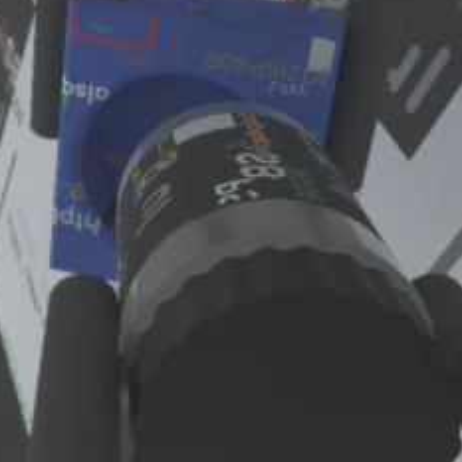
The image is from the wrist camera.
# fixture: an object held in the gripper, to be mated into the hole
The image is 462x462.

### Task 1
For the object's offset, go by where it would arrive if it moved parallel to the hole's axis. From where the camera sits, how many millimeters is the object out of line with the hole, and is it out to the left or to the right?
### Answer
12.9 mm, to the right
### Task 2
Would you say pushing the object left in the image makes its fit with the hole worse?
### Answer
No
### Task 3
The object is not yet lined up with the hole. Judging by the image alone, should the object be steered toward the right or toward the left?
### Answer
Toward the left
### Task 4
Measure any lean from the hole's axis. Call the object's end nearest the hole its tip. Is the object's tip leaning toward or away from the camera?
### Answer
It's leaning away from the camera.
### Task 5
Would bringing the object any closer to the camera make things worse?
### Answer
Yes
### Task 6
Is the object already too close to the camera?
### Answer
Yes
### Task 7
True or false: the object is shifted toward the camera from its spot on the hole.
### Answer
True
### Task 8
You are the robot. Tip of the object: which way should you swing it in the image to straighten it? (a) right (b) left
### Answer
a
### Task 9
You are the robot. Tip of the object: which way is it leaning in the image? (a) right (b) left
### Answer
b
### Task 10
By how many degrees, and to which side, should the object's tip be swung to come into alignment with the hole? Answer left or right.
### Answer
13 degrees, right
